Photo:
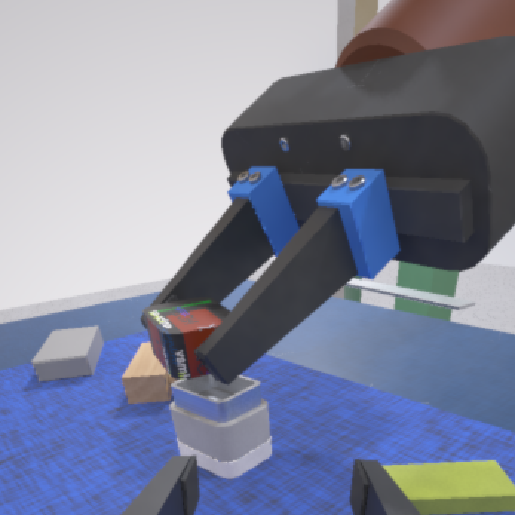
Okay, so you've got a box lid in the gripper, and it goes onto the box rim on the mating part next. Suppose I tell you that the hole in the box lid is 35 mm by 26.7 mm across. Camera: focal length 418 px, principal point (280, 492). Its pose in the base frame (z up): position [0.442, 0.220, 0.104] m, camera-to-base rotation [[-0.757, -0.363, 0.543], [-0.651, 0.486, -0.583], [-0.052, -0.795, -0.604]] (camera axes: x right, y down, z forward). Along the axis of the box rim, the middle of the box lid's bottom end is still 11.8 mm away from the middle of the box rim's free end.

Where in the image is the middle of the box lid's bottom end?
(196, 357)

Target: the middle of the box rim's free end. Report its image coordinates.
(215, 383)

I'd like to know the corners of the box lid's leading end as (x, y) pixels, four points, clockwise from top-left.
(150, 349), (213, 335), (248, 365), (175, 383)

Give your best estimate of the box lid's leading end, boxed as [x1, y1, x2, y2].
[150, 335, 248, 383]

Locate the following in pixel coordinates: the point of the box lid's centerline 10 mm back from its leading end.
(192, 332)

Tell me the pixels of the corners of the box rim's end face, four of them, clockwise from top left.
(167, 385), (210, 366), (263, 382), (220, 404)

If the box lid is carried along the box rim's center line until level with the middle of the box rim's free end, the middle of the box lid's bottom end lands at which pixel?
(201, 384)

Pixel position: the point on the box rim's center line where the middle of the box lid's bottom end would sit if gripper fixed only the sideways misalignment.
(210, 356)

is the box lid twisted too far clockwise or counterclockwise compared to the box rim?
clockwise

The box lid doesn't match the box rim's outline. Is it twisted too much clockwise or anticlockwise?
clockwise

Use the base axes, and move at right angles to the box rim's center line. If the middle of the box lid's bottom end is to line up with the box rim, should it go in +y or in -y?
-y

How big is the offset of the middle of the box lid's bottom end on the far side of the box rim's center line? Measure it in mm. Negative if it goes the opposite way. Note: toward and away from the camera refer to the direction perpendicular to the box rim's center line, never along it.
1

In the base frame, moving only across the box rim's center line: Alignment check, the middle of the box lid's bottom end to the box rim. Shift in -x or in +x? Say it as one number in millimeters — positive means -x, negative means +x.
4

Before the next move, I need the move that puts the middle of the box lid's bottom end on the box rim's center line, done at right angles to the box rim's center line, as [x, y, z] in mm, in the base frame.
[-4.4, -3.8, 0.0]

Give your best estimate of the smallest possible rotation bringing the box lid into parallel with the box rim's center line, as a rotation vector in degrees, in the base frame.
[2, 3, 0]

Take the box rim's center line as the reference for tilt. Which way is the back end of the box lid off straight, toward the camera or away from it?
Toward the camera, by 3.4°.

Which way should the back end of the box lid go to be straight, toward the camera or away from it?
Away from the camera, by 3.4°.

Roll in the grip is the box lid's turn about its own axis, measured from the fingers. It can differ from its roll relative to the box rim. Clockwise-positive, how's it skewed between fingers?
+10.6°

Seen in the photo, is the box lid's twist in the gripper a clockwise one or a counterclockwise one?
It's a clockwise twist.

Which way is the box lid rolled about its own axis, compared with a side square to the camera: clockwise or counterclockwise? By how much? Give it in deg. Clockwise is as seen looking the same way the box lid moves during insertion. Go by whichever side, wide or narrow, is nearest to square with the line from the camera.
15.1° counterclockwise
